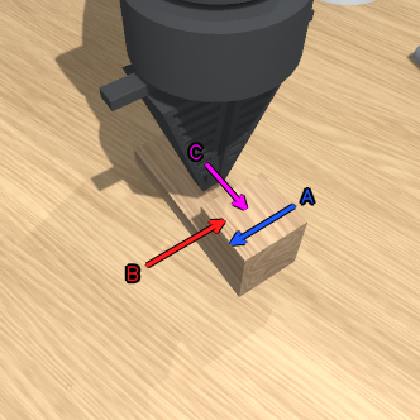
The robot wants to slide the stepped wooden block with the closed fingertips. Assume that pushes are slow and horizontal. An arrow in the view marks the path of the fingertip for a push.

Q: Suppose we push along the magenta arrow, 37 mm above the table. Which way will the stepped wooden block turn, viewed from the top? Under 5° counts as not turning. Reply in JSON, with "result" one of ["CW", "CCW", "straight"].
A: {"result": "straight"}
